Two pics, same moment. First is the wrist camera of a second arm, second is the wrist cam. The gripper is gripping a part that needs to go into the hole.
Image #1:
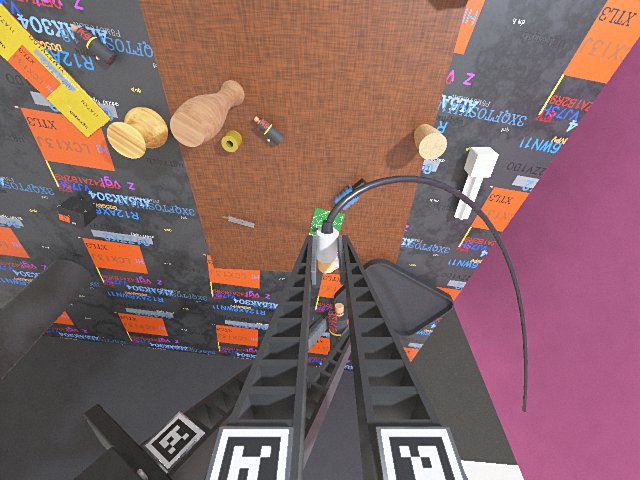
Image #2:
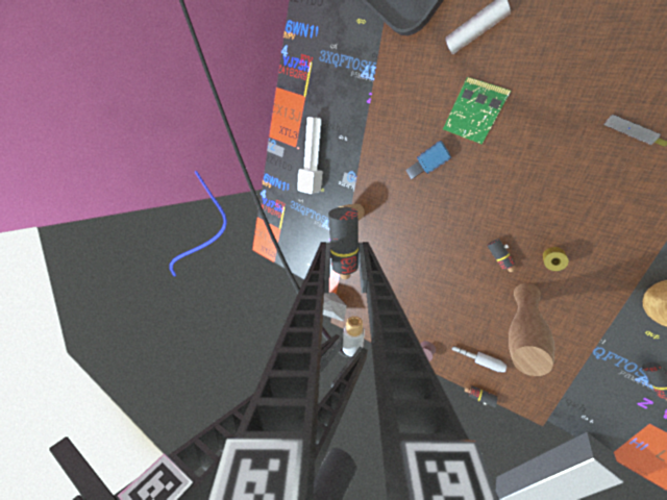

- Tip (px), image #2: [345, 276]
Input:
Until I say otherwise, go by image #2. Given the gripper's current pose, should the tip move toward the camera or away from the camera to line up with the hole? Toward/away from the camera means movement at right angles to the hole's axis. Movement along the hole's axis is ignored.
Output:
Toward
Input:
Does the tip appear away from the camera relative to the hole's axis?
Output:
Yes
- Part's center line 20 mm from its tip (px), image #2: [344, 244]
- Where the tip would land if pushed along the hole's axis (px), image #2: [343, 313]
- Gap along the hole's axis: 27.7 mm
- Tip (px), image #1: [339, 305]
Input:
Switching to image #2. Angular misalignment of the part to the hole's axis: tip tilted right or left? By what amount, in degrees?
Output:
Right, 4 degrees
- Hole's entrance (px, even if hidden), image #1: [326, 269]
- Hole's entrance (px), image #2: [354, 321]
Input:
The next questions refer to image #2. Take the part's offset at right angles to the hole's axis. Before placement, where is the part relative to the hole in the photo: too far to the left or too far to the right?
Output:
It's too far to the left.
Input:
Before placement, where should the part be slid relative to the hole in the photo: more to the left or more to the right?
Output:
It should be slid more to the right.
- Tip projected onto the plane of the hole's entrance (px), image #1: [340, 267]
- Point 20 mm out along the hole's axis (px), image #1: [326, 296]
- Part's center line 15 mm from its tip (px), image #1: [339, 324]
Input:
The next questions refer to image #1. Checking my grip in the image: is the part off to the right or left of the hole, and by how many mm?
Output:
Right, 8.2 mm
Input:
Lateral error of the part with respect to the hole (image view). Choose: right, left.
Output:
Right
